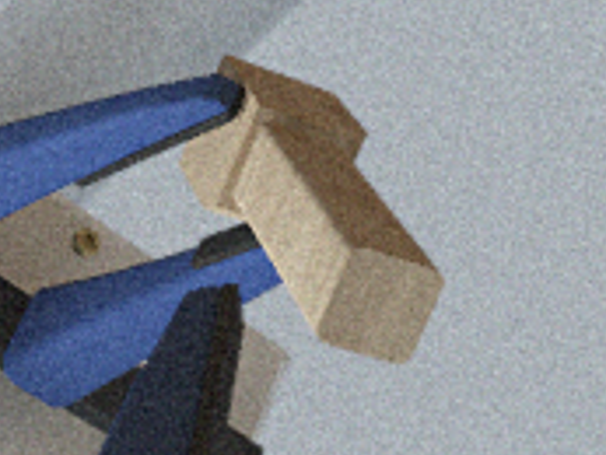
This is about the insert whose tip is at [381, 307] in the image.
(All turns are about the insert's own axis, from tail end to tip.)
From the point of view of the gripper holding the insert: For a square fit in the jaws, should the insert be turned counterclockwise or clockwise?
counterclockwise
